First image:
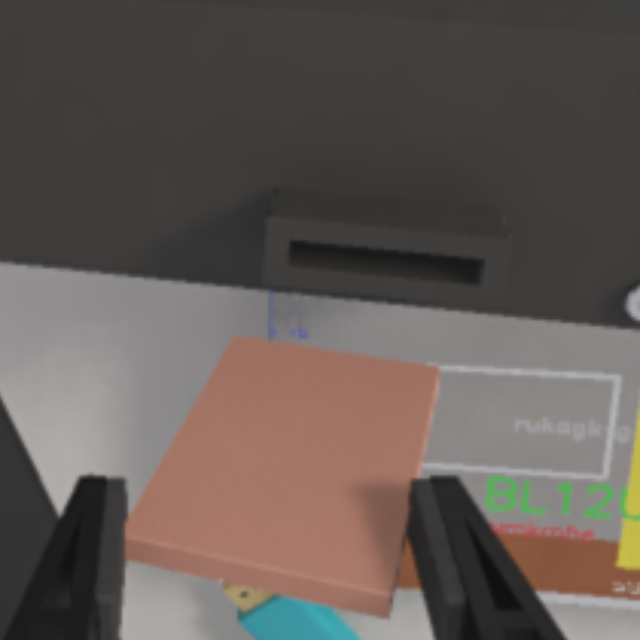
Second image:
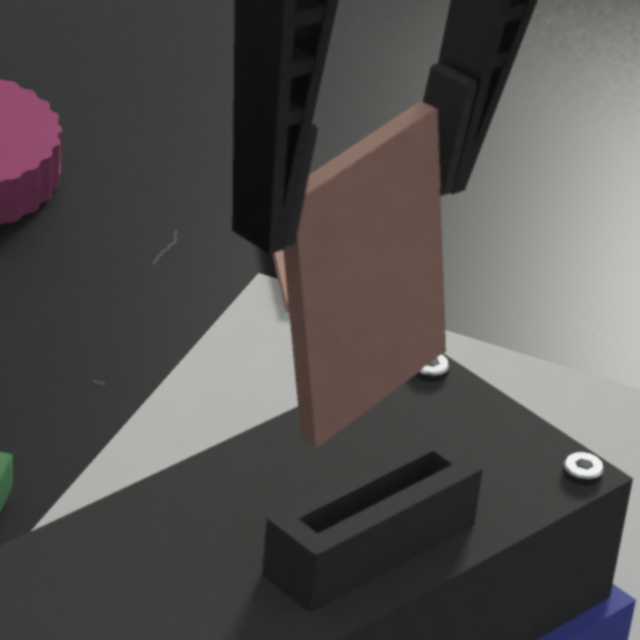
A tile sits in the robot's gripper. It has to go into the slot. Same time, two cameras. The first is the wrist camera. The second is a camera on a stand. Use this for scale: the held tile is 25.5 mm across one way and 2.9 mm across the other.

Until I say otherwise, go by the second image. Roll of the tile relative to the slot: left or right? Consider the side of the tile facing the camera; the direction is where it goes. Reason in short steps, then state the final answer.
Across its leading end, its midline runs from (308, 444) to (438, 348)
Matched to the slot, that would run from (304, 441) to (442, 350)
So it's rolled about 3° right
=> Right
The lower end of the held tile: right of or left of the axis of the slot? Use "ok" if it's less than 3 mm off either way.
ok
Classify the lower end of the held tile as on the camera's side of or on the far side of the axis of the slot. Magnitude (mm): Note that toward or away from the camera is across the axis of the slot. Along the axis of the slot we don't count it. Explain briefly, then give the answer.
The second image: leading end at (374, 395), slot at (376, 491)
The first image: leading end at (333, 360), slot at (384, 262)
Let g be the gap along the axis, d the offset away from the second image's camera, and s the offset to the right in the second image
s ≈ -1.8 mm
In the second image it looks 12.8 mm out along the axis: 0.79 g + 0.61 d = 12.8
In the first image it looks -6.9 mm across the axis (right is positive): 0.84 d + 0.54 s = -6.9
Solving: g = 21.7 mm, d = -7.1 mm
=> 7.1 mm to the camera's side
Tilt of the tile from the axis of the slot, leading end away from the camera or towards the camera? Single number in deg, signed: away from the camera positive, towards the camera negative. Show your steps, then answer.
Leading end at (374, 395)
30 mm back along its center line: (363, 220)
If it were straight, that would be at (396, 205)
The difference has a component of 14.9 px towards the camera
At about 4.06 px/mm, that's 14.9 / 4.06 = 3.7 mm
Its tail end leans asin(3.7 / 30) = 7° that way, so its leading end points away from the camera
=> 7
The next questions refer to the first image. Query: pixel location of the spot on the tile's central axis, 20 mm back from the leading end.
(298, 449)
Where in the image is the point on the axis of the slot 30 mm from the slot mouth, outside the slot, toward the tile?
(392, 378)
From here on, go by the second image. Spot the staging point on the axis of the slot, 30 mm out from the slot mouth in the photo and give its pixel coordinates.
(397, 317)
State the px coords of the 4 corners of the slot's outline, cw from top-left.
(297, 518), (433, 450), (453, 464), (317, 533)
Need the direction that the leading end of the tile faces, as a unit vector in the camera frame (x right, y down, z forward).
[0.09, 0.75, 0.66]
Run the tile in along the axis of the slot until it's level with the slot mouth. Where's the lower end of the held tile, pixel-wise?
(360, 520)
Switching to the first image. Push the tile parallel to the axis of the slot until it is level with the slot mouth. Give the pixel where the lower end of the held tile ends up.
(335, 279)
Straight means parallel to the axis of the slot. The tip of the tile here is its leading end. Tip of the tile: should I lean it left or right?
Left.
